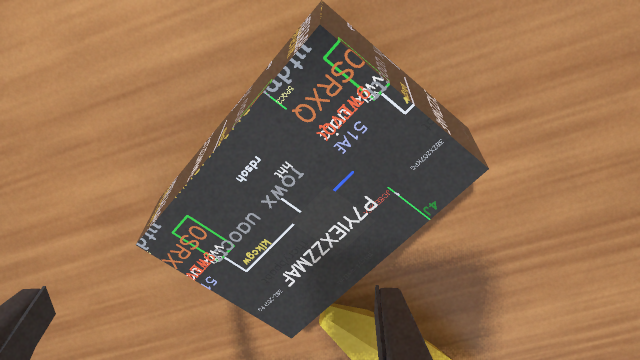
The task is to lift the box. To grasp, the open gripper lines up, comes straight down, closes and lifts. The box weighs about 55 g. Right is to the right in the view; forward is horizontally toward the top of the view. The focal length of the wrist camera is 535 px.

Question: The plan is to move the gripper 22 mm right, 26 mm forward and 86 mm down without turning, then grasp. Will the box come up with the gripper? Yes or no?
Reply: No
